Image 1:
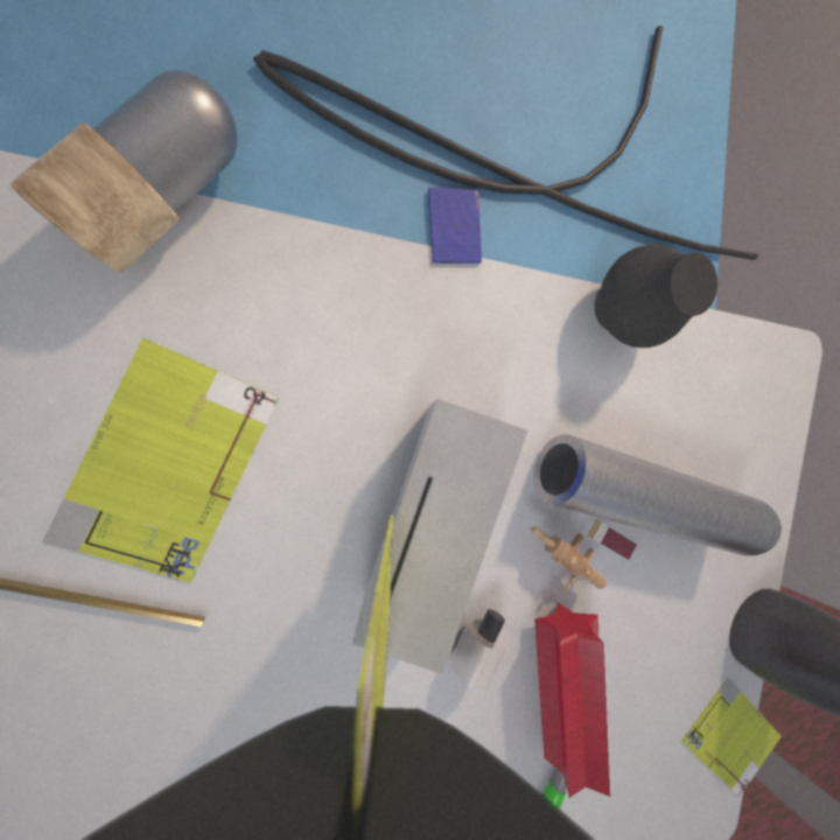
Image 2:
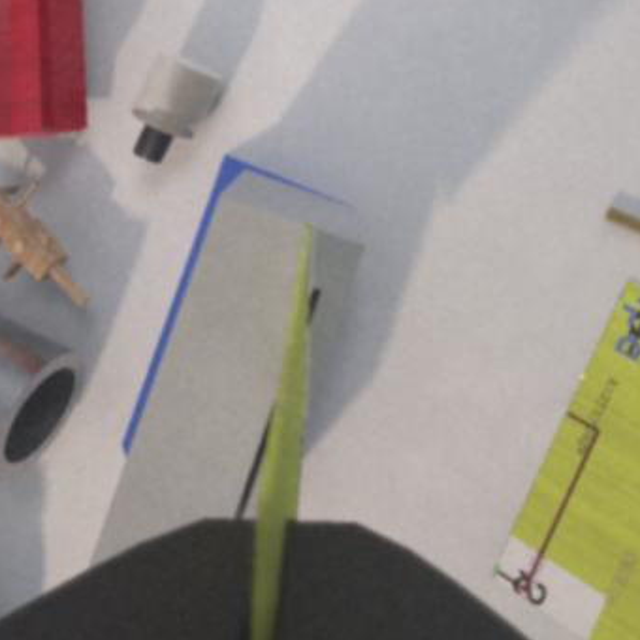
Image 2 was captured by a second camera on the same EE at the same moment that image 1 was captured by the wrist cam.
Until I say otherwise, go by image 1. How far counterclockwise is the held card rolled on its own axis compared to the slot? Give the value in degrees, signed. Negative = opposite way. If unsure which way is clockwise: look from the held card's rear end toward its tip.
+17
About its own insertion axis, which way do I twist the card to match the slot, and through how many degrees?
Clockwise, through 17 degrees.
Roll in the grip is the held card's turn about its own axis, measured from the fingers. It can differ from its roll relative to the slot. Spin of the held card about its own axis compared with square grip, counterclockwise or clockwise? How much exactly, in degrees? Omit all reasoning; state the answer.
0 deg
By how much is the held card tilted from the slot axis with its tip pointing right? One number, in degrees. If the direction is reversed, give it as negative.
0
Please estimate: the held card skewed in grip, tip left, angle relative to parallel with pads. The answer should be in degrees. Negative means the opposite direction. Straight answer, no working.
0
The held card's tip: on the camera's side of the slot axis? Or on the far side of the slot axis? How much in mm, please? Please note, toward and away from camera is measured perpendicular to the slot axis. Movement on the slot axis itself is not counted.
far side, 15.2 mm
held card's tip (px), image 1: (389, 588)
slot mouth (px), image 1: (406, 547)
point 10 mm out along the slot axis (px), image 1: (406, 557)
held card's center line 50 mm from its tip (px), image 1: (377, 690)
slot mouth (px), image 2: (277, 404)
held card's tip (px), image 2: (305, 341)
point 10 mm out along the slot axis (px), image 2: (273, 430)
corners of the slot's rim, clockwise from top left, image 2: (313, 288), (321, 291), (242, 521), (233, 518)
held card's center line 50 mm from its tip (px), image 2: (287, 505)
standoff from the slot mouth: 1.3 mm
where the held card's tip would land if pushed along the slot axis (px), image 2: (305, 338)
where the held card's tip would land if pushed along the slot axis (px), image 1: (389, 586)
